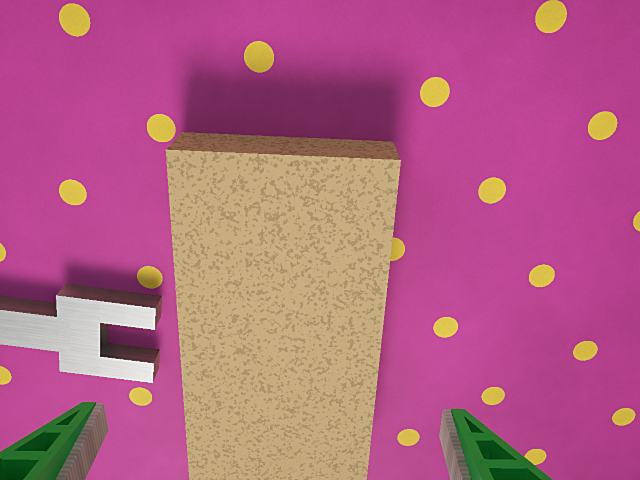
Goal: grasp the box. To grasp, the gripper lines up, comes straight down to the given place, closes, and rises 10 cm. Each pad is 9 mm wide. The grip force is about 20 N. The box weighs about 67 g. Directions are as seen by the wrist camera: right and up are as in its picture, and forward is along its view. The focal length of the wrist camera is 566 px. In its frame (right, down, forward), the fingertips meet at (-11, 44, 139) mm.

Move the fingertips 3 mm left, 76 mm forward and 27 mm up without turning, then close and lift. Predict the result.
It's held firmly, and lifts cleanly.

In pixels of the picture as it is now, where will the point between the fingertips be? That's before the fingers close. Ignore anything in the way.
(282, 285)
